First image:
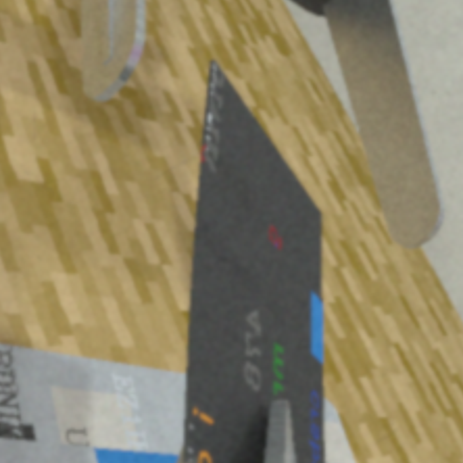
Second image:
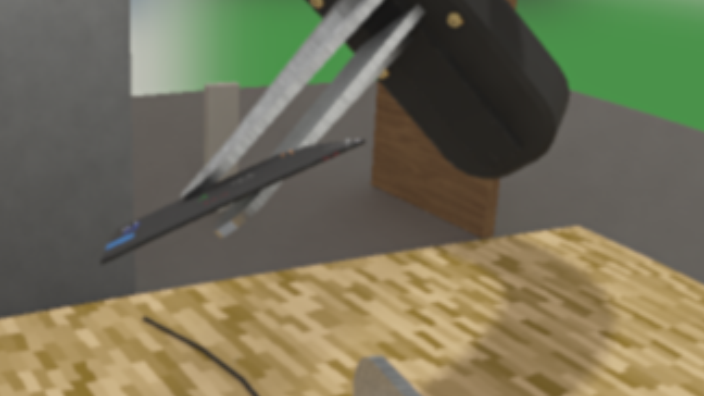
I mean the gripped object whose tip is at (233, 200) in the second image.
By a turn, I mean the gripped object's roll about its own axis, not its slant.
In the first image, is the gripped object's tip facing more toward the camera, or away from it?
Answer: away
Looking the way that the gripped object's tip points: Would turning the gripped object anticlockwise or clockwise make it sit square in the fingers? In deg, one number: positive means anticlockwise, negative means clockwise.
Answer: -19
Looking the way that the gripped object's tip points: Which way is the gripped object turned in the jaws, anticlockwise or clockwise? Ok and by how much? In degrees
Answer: 19 degrees anticlockwise
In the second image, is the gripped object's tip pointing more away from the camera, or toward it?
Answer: toward
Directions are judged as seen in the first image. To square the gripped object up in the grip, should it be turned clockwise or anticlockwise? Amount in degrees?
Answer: 19 degrees clockwise
